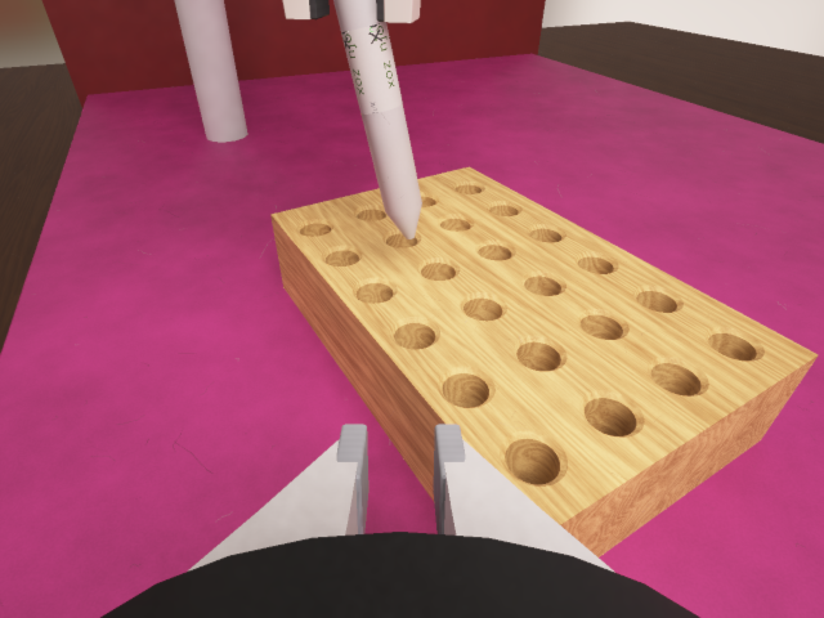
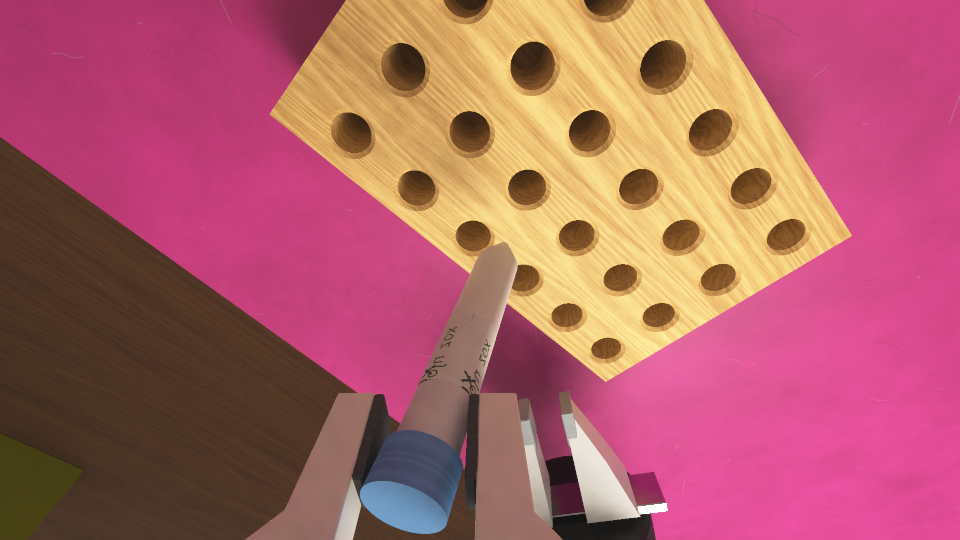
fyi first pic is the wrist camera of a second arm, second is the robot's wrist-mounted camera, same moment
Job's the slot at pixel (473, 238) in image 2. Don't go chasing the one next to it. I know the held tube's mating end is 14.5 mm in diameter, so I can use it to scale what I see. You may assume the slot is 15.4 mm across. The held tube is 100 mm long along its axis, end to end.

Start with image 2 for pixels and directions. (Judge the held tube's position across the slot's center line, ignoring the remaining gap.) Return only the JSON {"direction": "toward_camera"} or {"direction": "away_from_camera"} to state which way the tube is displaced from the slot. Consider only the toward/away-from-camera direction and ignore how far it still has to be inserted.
{"direction": "toward_camera"}

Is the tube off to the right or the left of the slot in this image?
The right

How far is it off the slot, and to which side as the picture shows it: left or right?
12.6 mm to the right

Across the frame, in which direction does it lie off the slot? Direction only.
right

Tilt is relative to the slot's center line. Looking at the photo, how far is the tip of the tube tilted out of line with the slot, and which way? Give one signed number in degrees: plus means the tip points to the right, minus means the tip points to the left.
12°
